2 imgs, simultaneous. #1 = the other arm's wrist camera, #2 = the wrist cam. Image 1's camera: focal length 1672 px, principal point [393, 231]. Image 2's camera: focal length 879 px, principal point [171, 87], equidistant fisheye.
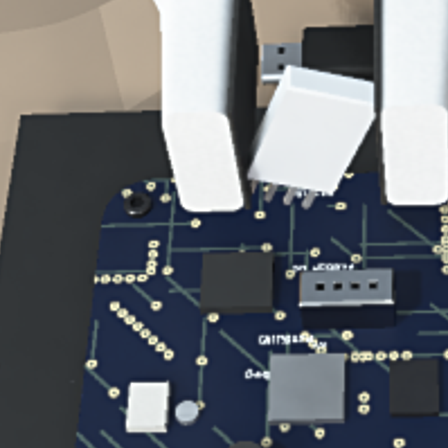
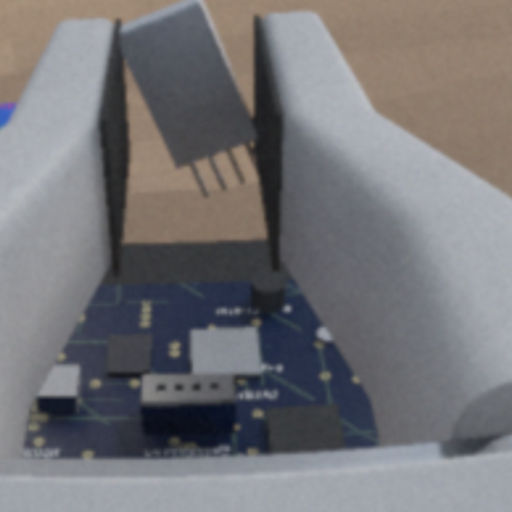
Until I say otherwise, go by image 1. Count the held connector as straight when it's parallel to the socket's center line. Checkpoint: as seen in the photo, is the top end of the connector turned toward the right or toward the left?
right

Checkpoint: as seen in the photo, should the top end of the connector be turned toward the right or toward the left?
left

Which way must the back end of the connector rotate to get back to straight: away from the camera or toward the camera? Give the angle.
Away from the camera, 6.2°

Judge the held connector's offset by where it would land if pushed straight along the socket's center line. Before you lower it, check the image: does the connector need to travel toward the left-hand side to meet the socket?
No

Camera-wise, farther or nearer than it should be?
Nearer

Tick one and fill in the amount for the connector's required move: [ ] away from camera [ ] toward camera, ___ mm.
Away from camera, 5.8 mm

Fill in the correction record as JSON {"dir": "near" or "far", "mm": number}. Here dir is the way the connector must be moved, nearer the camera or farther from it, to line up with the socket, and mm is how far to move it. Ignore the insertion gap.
{"dir": "far", "mm": 5.8}
